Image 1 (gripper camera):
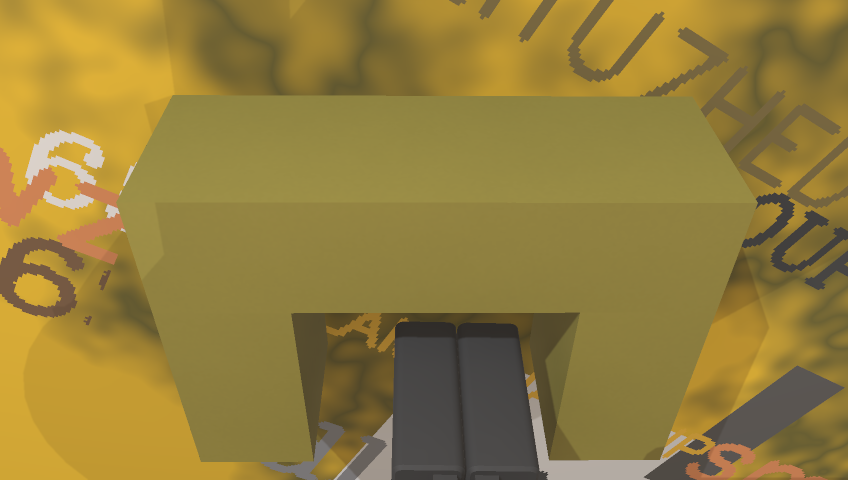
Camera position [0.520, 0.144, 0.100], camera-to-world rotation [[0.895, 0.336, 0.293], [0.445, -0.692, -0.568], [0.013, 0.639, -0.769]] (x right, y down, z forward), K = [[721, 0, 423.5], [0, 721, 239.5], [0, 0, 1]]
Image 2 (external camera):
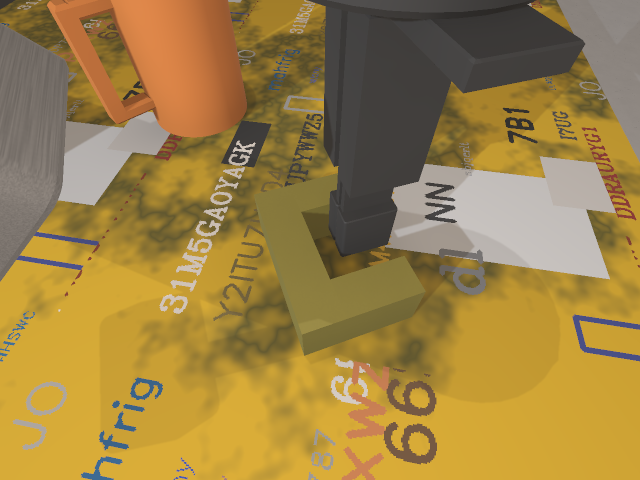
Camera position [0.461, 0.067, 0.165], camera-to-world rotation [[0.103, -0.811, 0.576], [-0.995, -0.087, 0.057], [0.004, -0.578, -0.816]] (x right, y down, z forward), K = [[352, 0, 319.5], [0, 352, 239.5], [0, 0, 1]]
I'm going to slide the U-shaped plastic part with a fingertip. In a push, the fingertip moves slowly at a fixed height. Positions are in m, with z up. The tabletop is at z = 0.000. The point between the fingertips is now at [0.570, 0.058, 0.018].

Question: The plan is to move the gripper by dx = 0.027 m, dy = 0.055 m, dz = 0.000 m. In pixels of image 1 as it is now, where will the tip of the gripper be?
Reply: [799, 198]

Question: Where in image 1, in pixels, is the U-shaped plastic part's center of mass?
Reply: [433, 267]

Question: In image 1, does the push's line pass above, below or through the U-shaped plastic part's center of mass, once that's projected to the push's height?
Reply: Below it

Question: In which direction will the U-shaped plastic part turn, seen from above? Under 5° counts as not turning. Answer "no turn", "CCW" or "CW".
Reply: CCW

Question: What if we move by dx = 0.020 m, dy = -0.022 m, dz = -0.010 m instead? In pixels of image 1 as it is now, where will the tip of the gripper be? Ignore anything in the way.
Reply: [485, 422]

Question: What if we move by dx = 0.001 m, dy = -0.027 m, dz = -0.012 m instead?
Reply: [395, 405]

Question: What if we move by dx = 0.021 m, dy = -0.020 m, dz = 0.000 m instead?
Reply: [498, 462]
